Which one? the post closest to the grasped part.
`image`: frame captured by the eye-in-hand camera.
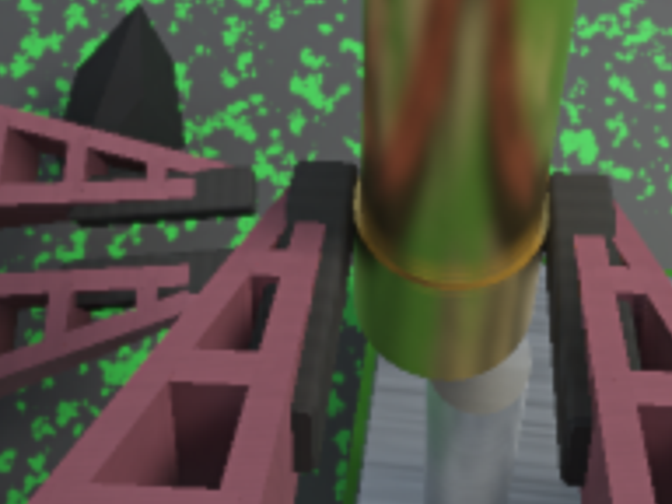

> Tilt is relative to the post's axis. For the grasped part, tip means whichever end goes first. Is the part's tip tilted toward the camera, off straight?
Yes.
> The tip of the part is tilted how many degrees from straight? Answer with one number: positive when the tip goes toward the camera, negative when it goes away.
+8°
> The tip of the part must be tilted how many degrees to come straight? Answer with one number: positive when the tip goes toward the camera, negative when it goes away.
-8°
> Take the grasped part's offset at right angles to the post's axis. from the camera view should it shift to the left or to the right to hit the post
to the right
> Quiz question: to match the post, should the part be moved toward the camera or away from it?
Toward it
